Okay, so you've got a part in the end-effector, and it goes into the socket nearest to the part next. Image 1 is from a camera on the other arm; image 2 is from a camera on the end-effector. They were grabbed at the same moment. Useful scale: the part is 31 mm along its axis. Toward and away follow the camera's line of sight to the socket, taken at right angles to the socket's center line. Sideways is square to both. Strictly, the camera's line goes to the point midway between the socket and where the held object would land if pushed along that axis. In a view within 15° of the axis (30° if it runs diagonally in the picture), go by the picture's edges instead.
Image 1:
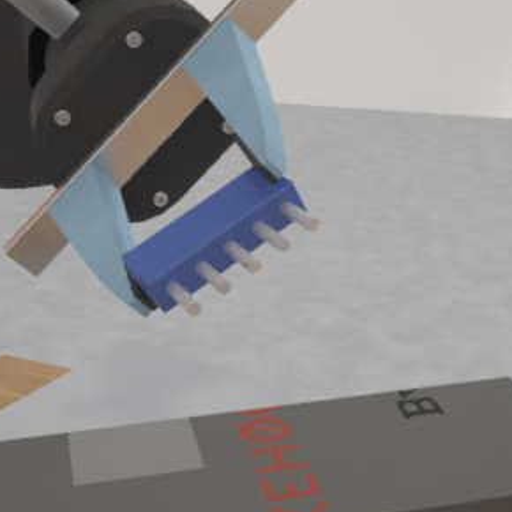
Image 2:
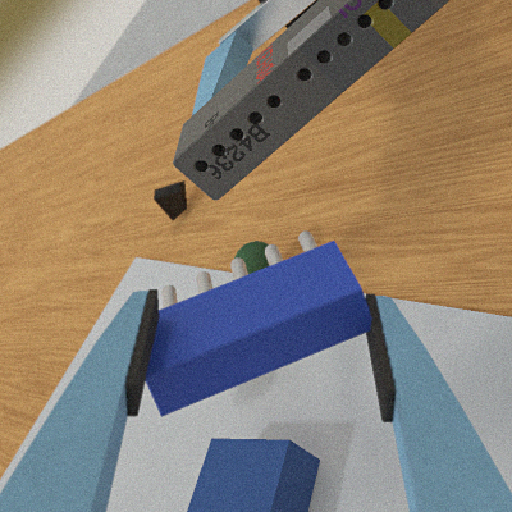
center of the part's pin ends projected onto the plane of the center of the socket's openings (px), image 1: (358, 444)
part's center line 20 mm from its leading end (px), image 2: (252, 317)
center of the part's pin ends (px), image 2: (237, 264)
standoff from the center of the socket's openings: 65 mm
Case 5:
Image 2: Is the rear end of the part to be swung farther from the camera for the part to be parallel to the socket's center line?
yes
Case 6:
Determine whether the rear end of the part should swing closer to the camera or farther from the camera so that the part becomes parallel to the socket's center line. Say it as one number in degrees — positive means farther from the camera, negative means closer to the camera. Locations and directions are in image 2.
8
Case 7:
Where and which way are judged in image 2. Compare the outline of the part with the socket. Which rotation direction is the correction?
Counterclockwise
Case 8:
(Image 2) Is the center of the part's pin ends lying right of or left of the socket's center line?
right
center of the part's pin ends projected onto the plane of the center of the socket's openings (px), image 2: (246, 132)
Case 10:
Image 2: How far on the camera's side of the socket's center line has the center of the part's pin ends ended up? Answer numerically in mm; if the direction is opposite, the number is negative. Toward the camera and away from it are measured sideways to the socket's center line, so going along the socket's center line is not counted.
1
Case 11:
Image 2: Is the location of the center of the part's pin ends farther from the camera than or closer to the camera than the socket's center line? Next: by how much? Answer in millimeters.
1 mm closer
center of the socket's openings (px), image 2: (237, 135)
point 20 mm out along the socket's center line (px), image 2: (233, 166)
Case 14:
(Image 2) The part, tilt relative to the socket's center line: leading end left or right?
left
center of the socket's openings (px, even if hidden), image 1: (377, 434)
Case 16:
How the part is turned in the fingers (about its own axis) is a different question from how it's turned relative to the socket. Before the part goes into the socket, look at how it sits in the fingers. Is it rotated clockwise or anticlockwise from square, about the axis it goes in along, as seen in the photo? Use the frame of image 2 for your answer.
It's rotated anticlockwise from square.
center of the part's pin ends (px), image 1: (254, 266)
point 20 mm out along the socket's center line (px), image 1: (335, 367)
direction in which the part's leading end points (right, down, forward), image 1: [0.41, 0.26, -0.87]
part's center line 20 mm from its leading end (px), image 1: (216, 236)
